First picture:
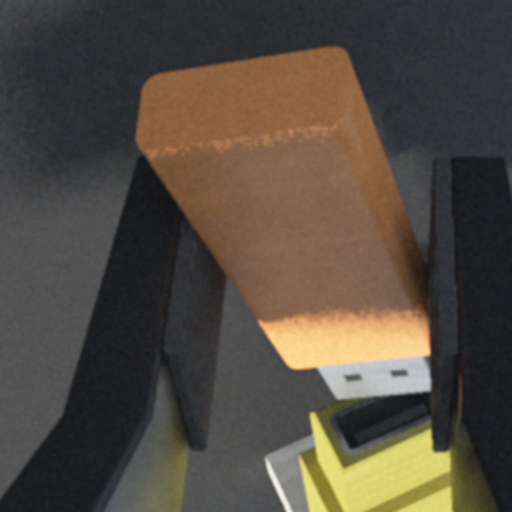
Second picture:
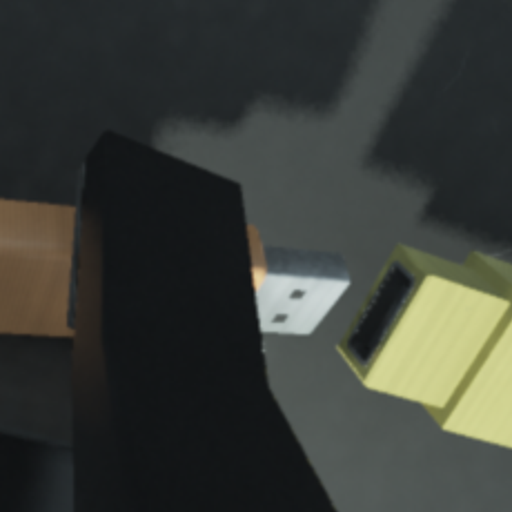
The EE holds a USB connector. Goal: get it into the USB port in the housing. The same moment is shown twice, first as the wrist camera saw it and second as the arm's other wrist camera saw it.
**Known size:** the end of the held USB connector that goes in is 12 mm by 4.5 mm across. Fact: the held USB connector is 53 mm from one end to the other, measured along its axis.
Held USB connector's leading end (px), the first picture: (386, 377)
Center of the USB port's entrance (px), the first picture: (387, 414)
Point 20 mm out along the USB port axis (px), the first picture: (382, 324)
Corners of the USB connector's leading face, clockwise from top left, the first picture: (337, 365), (436, 355), (437, 390), (336, 400)
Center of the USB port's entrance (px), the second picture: (379, 313)
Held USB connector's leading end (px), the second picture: (326, 294)
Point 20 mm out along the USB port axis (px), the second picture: (248, 272)
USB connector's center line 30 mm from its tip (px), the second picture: (95, 276)
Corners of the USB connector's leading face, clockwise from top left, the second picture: (343, 252), (352, 282), (310, 335), (302, 306)
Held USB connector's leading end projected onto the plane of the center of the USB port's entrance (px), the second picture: (380, 312)
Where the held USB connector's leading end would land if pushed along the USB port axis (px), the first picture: (388, 413)

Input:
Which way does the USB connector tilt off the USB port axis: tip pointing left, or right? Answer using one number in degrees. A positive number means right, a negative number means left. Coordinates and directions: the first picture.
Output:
11

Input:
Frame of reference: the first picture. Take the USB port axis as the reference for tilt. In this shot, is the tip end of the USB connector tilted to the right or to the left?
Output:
It's tilted to the right.

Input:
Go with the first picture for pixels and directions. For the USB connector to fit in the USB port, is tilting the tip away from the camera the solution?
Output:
No

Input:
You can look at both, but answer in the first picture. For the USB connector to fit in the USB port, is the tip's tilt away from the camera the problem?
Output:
Yes

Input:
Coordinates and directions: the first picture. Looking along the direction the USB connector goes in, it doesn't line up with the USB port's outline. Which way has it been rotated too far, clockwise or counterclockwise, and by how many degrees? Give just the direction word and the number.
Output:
clockwise 27

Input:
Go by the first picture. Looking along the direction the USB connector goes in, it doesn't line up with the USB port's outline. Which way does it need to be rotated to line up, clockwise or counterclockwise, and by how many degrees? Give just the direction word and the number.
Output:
counterclockwise 27
